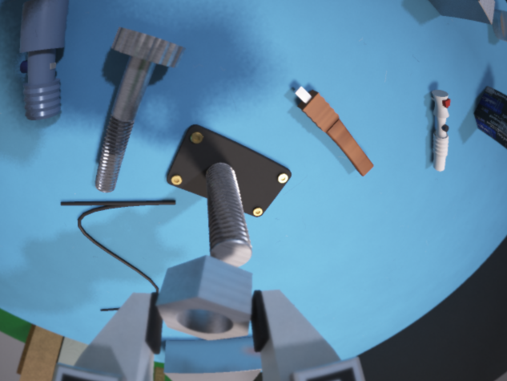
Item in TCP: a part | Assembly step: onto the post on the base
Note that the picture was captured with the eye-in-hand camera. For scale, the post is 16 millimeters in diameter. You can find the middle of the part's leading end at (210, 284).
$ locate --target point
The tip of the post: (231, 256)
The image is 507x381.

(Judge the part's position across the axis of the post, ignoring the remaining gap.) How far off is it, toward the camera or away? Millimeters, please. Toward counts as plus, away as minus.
+1.8 mm
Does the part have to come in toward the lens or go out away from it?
out
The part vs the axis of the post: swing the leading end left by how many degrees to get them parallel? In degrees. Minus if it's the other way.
10
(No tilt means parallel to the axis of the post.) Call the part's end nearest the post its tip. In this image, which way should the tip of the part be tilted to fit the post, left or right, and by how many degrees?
Left, 10 degrees
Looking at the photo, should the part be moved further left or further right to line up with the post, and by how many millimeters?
Further right, 7.7 mm
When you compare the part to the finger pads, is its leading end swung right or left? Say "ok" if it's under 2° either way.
Right
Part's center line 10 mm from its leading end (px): (206, 311)
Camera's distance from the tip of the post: 8.4 cm
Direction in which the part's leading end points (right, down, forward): [0.17, -0.64, 0.75]
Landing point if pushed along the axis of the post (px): (209, 254)
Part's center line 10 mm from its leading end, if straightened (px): (211, 312)
